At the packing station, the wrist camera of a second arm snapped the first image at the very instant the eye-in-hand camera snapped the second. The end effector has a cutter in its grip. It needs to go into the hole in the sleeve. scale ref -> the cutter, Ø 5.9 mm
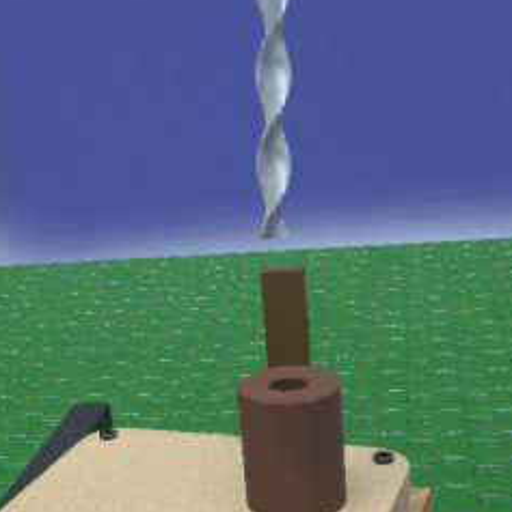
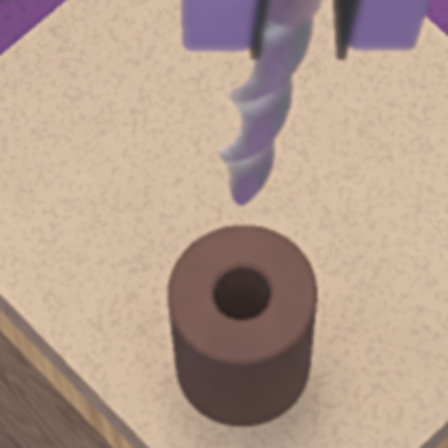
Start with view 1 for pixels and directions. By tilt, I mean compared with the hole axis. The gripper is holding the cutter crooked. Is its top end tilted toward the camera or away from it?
away

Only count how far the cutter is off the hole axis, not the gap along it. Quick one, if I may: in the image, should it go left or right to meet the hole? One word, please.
right

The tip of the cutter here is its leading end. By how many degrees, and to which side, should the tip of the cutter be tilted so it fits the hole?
4° to the right

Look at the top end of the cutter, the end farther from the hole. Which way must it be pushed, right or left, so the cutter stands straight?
Left

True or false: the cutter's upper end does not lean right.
false
